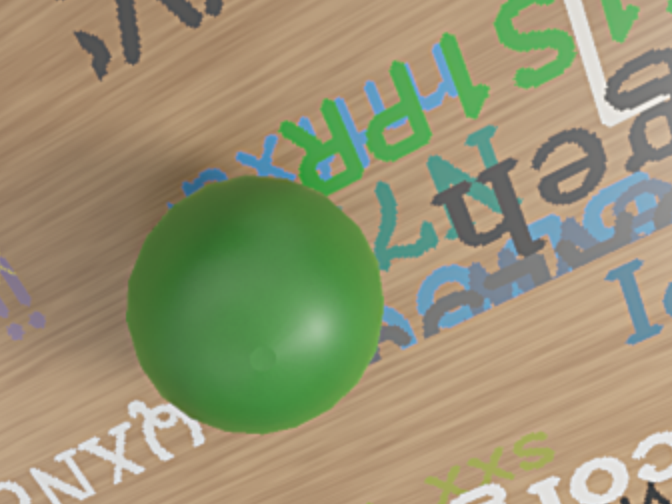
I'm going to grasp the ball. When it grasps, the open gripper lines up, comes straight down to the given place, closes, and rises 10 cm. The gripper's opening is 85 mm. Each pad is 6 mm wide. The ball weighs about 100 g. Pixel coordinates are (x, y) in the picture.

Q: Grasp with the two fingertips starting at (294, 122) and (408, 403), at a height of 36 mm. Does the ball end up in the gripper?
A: No
